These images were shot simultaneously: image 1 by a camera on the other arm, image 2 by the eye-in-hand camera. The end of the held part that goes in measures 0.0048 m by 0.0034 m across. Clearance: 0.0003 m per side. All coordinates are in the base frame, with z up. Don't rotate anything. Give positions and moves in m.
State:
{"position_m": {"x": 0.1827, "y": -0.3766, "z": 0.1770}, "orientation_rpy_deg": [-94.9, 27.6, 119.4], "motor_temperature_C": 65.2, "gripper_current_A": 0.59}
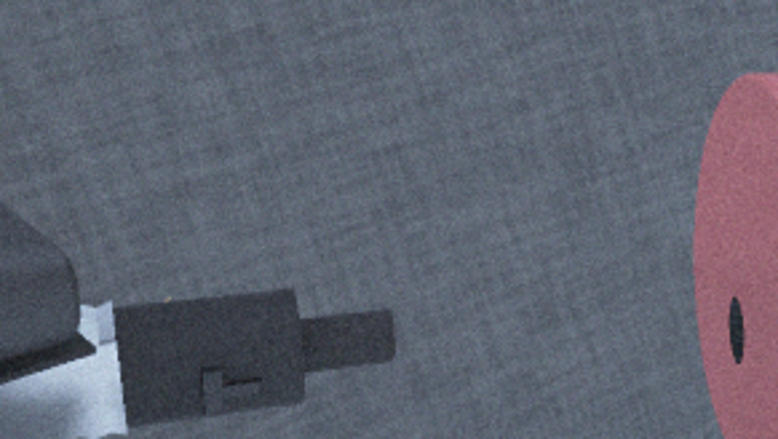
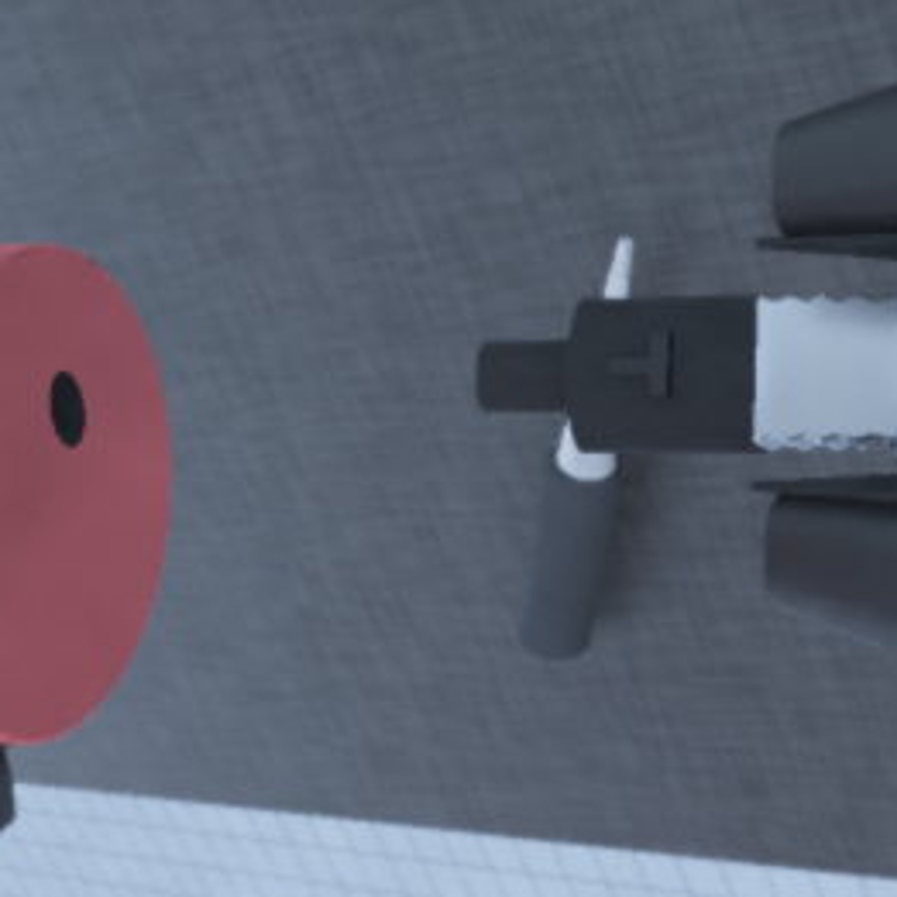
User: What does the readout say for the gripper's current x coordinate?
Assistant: 0.1827 m
